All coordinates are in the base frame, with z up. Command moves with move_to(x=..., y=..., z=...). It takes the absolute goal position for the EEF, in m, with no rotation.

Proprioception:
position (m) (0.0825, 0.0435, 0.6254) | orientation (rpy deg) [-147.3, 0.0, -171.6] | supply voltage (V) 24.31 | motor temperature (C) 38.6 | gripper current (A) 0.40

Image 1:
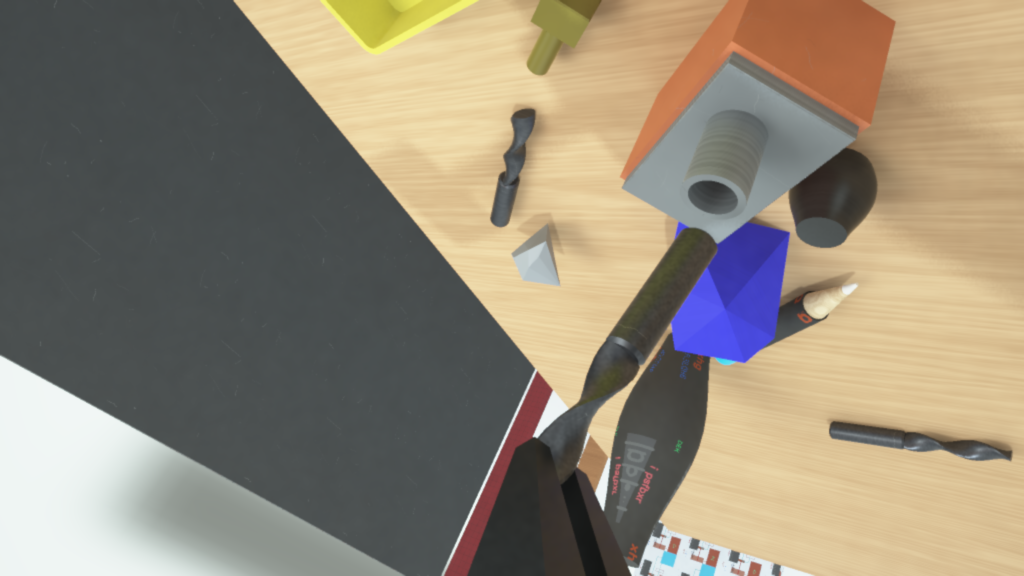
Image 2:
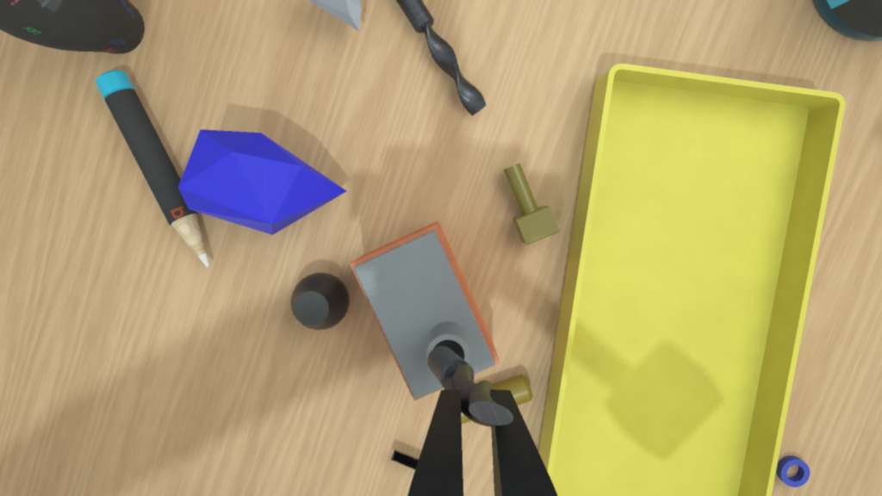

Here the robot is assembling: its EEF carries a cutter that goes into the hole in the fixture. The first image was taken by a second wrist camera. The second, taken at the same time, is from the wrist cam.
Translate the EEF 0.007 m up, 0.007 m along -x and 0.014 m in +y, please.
move_to(x=0.0755, y=0.0575, z=0.6324)
